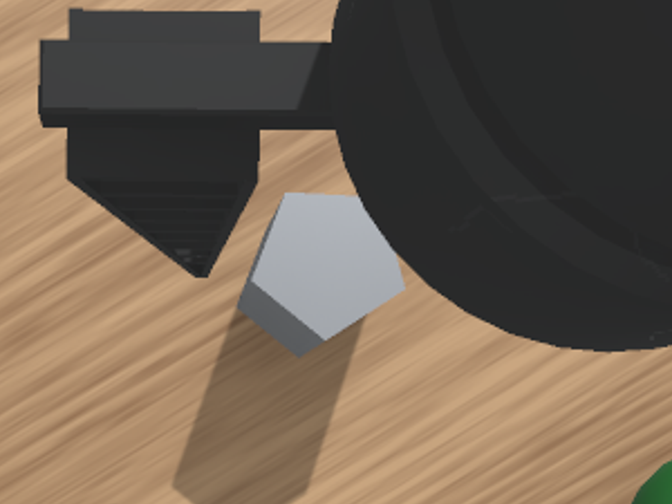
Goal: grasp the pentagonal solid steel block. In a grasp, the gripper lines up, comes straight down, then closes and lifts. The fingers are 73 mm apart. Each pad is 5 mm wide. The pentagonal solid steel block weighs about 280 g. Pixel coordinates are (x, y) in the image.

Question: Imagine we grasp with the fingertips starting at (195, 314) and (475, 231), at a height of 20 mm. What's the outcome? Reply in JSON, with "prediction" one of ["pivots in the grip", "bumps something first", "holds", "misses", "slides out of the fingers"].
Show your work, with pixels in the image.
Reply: Way in: clear.
The fingers overlap it by 24 mm from their tips.
Width at the pads: 33 mm
Once gripped, the pads press on it head-on.
Weight: about 280 g
Center of mass: (314, 275), 3 mm horizontally from the middle of where it's gripped
The pads can hold that.
Answer: {"prediction": "holds"}
